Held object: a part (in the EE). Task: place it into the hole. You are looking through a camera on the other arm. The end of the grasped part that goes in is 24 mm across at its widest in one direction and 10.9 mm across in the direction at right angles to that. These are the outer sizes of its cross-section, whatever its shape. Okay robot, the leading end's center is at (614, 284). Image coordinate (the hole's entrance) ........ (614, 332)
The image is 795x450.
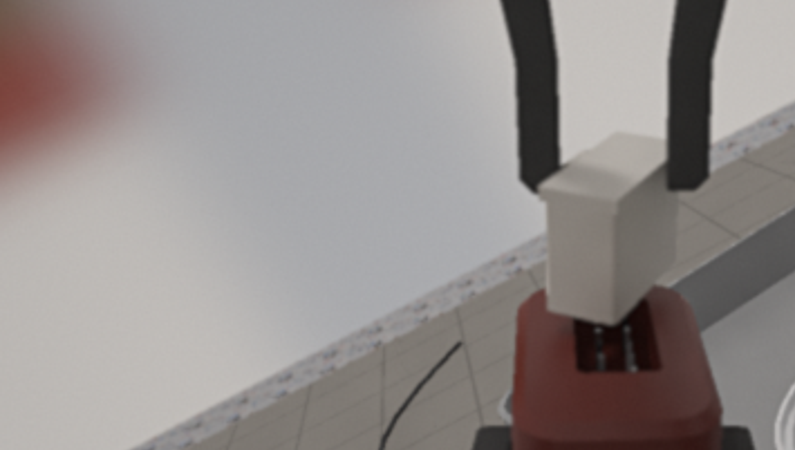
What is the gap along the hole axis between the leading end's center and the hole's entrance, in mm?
3.3 mm

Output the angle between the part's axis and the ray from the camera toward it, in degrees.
63°

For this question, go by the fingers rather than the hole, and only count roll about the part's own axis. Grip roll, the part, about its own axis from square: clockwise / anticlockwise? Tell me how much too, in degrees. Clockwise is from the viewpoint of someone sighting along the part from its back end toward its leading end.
Clockwise, 27°

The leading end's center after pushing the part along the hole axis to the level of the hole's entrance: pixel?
(614, 305)

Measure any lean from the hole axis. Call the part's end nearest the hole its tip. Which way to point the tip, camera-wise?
Toward the camera.

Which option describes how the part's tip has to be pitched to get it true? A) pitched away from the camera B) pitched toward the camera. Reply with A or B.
B

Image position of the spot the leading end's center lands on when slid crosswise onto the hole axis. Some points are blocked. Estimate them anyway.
(614, 311)

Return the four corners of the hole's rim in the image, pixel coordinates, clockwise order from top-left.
(571, 298), (647, 297), (663, 371), (576, 373)

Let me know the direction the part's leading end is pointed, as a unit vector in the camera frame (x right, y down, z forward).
[-0.02, 0.88, 0.47]

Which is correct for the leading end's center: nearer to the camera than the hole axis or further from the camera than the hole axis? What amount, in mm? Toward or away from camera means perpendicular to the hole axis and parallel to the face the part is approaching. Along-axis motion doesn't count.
Further, 9.7 mm

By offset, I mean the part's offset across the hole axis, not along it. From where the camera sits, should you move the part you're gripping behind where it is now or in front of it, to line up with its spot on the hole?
In front

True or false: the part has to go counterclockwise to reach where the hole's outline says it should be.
True.

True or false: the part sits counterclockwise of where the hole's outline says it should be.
False.

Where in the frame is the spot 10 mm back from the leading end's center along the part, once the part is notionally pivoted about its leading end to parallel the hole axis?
(614, 220)

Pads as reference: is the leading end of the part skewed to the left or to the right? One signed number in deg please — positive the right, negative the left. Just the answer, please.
-1

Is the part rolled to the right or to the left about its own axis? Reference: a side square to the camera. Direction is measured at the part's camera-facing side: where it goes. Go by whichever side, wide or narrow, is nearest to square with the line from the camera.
Left
